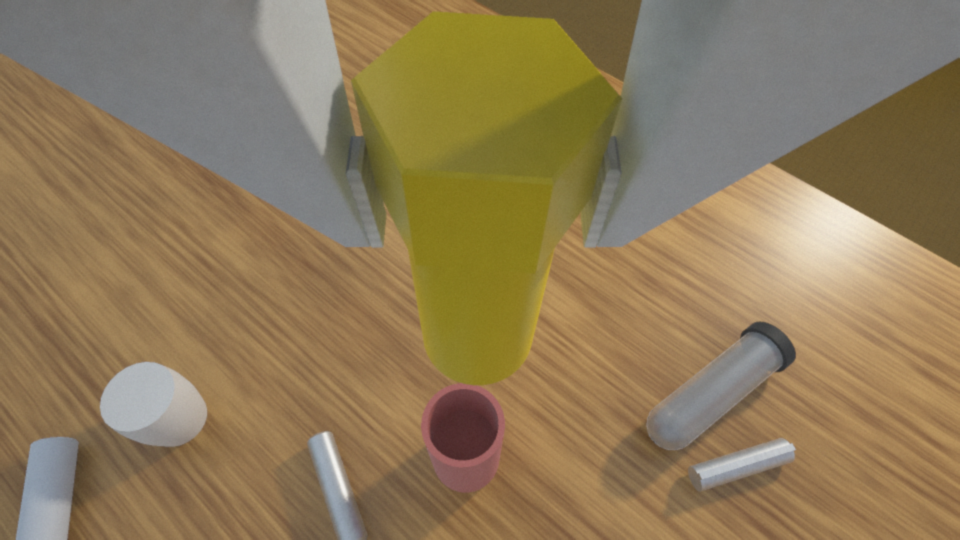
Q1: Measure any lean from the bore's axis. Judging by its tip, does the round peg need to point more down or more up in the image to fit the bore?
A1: up

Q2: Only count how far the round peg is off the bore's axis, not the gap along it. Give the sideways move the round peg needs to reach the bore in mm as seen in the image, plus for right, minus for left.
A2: -5.3 mm
